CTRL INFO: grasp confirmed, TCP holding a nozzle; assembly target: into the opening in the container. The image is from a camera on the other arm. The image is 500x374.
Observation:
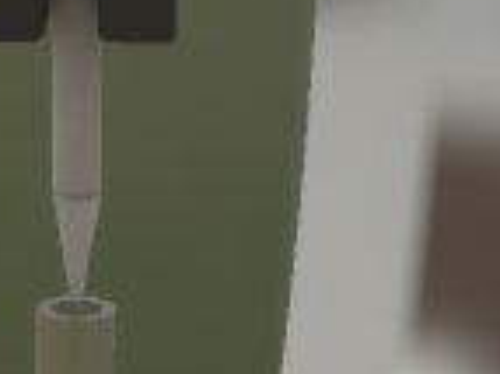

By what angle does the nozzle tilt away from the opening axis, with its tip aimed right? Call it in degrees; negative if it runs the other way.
0
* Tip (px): [76, 300]
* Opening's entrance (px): [76, 307]
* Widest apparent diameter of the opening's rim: 51 px
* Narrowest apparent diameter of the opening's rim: 16 px
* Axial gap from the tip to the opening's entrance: 1.2 mm
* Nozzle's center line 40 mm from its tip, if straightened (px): [76, 38]
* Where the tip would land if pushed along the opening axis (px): [76, 307]
